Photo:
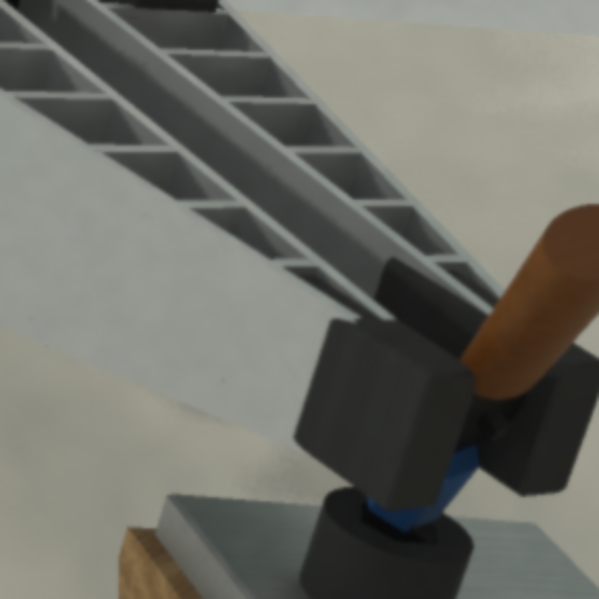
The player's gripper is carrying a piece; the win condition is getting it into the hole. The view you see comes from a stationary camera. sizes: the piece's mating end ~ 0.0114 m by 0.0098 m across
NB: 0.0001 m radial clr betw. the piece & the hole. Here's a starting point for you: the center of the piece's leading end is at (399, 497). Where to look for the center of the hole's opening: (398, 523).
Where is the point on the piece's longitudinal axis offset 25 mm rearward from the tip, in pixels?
(481, 392)
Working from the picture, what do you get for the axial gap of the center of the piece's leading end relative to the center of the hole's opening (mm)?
3
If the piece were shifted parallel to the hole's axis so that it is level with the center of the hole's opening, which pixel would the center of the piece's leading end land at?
(392, 517)
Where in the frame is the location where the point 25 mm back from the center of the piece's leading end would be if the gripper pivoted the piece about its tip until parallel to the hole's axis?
(456, 327)
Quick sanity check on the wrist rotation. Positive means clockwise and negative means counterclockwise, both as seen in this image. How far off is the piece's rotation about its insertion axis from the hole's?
-22°
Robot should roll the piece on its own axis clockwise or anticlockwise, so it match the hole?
clockwise
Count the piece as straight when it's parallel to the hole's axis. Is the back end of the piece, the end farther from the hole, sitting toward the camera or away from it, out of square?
Toward the camera
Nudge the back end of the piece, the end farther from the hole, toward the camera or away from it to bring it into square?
Away from it
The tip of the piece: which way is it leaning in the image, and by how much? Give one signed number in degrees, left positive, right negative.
13°
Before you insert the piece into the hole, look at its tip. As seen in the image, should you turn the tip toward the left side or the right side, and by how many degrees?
The right side, 13 degrees
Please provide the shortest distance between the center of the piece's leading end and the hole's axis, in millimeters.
2
